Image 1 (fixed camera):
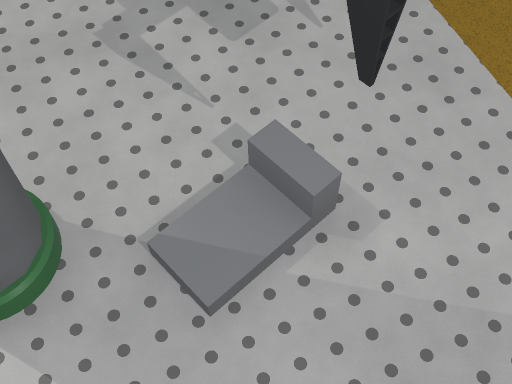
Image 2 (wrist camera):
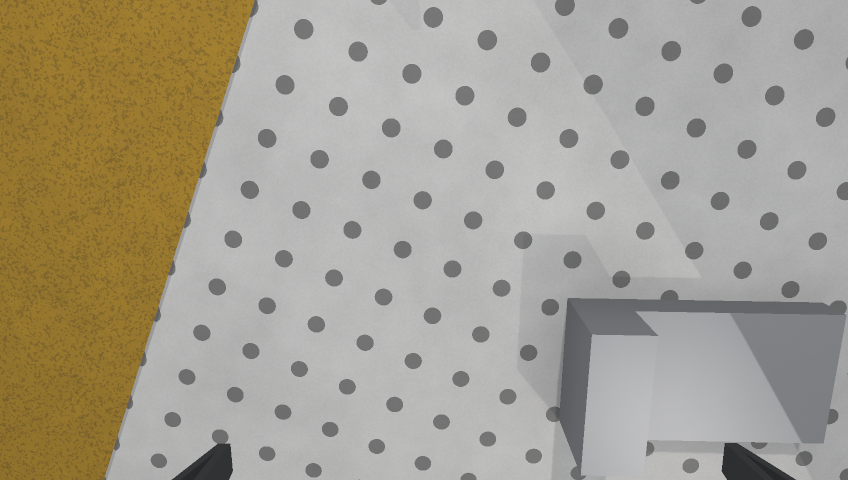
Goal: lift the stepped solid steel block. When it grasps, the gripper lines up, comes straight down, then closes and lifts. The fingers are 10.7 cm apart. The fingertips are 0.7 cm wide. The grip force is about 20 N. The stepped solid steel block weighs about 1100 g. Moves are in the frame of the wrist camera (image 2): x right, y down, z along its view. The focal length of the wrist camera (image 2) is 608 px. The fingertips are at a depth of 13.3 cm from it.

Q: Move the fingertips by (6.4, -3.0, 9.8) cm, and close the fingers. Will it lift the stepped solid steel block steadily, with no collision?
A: No.
